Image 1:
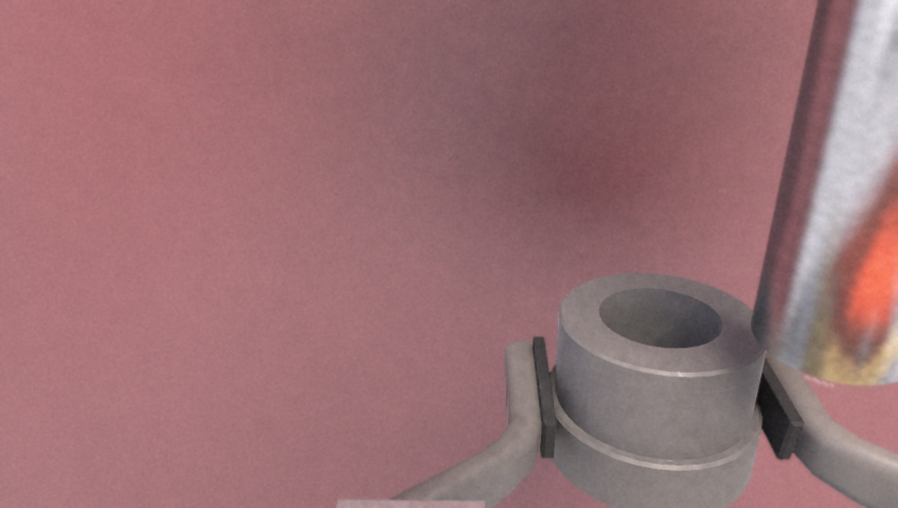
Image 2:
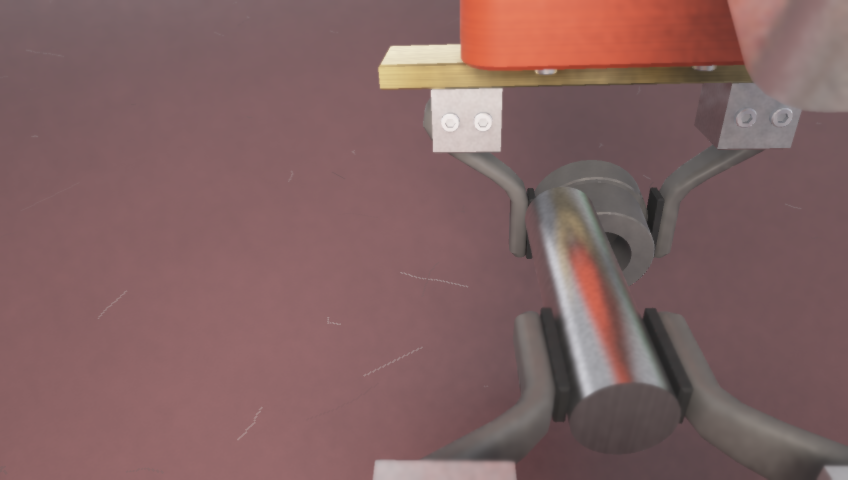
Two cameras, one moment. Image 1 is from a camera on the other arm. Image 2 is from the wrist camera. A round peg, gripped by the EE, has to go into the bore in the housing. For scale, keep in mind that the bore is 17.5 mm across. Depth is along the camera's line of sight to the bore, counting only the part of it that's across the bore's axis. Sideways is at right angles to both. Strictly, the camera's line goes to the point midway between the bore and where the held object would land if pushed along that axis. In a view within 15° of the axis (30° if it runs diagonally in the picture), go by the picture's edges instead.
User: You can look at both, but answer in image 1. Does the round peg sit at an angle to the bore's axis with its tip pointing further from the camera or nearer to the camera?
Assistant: further
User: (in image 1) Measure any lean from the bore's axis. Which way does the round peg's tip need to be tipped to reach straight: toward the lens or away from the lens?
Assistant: Toward the lens, by 5°.
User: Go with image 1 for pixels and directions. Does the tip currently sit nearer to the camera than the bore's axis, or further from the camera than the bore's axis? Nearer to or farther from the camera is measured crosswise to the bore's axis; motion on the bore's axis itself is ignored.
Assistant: nearer
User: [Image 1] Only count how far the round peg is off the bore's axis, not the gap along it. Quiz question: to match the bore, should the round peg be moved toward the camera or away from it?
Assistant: Away from it
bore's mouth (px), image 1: (659, 315)
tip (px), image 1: (830, 336)
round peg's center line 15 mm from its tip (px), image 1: (865, 216)
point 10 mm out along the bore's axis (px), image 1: (666, 254)
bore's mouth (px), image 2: (597, 257)
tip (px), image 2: (559, 217)
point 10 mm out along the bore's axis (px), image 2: (604, 282)
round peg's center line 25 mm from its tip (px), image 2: (580, 281)
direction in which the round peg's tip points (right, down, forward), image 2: [0.03, -0.55, 0.84]
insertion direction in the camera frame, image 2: [0.07, -0.62, 0.78]
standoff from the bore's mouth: 8.7 mm
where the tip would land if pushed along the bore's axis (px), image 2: (555, 196)
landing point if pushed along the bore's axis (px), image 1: (813, 399)
